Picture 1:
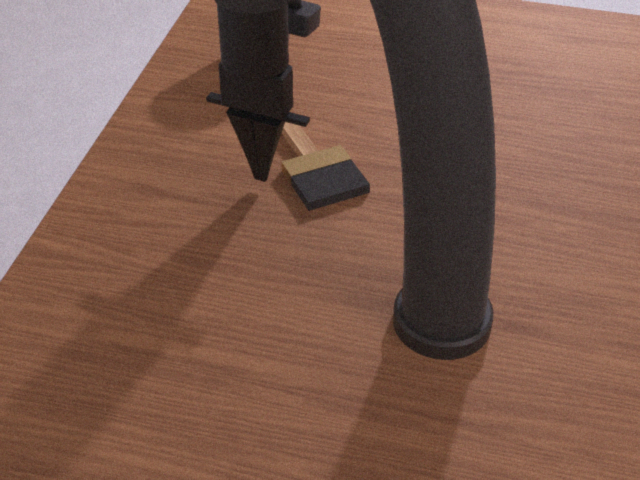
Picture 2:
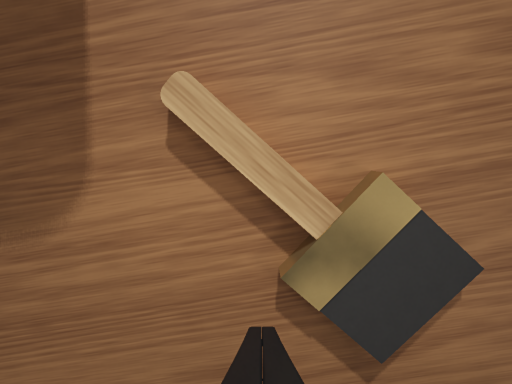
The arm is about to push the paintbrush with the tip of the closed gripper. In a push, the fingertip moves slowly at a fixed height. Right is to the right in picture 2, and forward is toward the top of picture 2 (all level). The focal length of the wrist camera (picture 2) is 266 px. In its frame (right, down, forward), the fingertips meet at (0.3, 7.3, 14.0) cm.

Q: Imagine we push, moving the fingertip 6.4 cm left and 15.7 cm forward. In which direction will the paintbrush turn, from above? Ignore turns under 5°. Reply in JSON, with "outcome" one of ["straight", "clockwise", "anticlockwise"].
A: {"outcome": "straight"}
